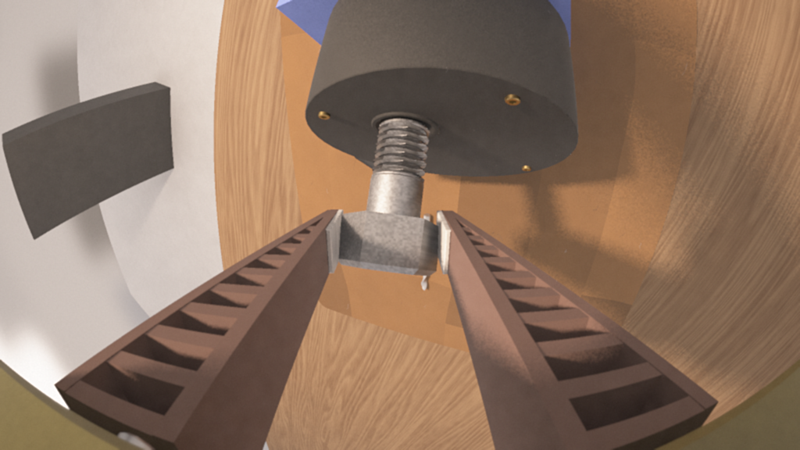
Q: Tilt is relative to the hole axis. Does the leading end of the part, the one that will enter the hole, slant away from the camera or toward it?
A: away

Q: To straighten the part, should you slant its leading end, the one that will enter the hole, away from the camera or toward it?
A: toward

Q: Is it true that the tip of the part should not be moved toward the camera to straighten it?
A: No

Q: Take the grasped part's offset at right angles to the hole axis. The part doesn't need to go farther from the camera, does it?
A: Yes, it does.
